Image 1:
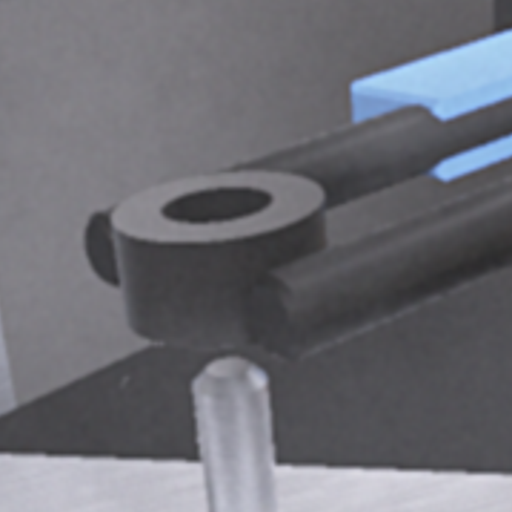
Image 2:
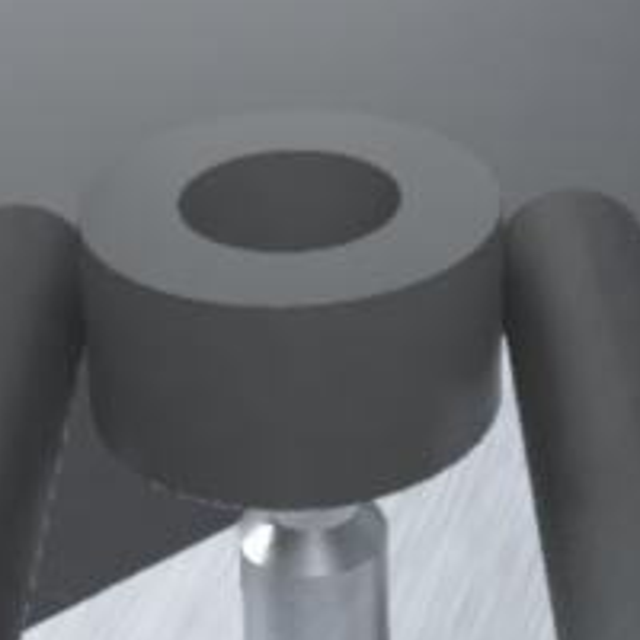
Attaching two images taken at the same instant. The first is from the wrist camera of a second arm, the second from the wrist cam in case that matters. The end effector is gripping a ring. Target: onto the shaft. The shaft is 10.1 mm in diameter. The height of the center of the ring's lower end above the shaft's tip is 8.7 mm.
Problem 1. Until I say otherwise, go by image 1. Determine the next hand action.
It's lined up and straight, so guide it straight on.
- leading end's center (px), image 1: [227, 307]
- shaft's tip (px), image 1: [228, 367]
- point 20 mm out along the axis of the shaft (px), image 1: [214, 223]
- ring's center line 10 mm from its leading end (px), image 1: [219, 233]
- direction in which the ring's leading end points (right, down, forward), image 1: [0.12, 0.86, 0.50]
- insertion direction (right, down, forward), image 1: [0.12, 0.86, 0.50]
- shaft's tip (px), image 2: [312, 502]
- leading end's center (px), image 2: [296, 390]
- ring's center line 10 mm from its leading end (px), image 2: [291, 252]
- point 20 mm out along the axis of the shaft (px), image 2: [302, 233]
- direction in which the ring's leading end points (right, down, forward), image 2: [0.03, 0.96, 0.27]
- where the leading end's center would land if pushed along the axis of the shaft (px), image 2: [301, 505]
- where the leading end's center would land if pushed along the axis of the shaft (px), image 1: [233, 368]
